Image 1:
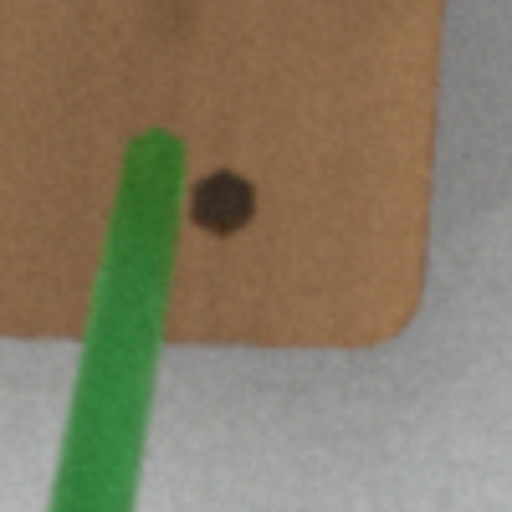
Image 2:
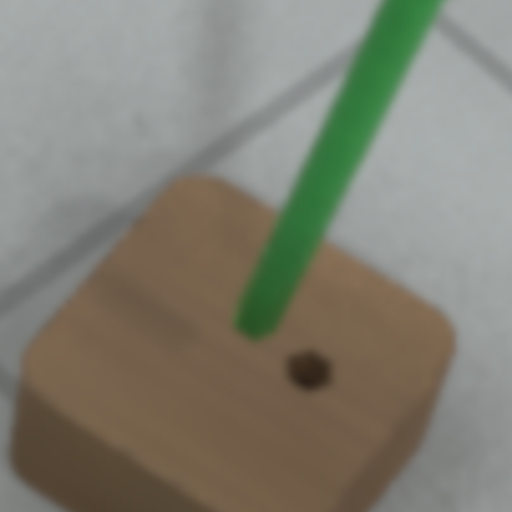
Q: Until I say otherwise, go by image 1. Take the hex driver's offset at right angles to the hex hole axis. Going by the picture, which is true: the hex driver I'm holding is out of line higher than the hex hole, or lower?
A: higher
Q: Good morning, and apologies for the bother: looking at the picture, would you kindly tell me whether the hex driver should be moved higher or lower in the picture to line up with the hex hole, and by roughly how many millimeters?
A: Lower, by 4 mm
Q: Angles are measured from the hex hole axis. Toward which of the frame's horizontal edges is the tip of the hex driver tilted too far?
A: Toward the top edge
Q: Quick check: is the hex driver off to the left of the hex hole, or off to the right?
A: It's off to the left.
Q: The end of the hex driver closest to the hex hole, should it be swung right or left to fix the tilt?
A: It should be swung left.
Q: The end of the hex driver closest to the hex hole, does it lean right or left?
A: It leans right.
